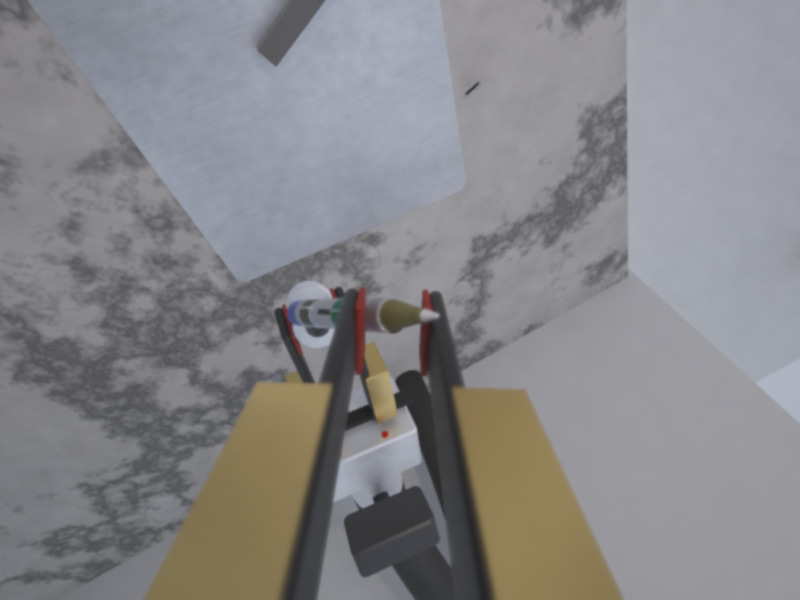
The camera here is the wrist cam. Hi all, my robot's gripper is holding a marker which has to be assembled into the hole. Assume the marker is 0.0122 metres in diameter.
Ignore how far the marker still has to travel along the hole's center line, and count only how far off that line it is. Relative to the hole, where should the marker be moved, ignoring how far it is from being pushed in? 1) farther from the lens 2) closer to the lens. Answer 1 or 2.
1

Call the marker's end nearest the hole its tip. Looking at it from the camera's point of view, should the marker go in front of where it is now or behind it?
behind

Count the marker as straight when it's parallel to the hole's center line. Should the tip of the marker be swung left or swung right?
It should be swung right.

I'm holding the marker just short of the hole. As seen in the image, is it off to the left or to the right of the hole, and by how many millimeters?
To the left, 7 mm

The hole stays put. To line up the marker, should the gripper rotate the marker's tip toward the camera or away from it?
Rotate the tip 7° toward the camera.

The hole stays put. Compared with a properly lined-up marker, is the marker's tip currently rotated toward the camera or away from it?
The tip is rotated 7° away from the camera.
